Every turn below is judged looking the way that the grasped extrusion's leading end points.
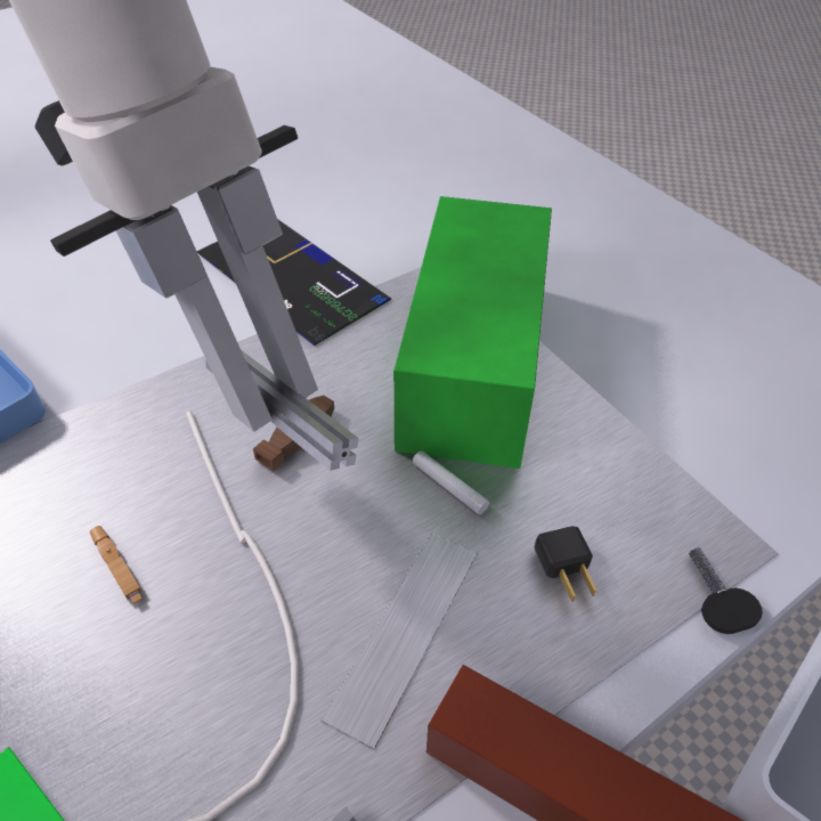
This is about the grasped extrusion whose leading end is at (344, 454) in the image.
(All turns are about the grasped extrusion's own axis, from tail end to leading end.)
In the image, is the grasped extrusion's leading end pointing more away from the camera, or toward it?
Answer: toward
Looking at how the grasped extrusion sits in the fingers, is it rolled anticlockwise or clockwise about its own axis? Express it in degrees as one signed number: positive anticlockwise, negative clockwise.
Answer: 26
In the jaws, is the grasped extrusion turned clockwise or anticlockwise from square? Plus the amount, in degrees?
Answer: anticlockwise, 26°
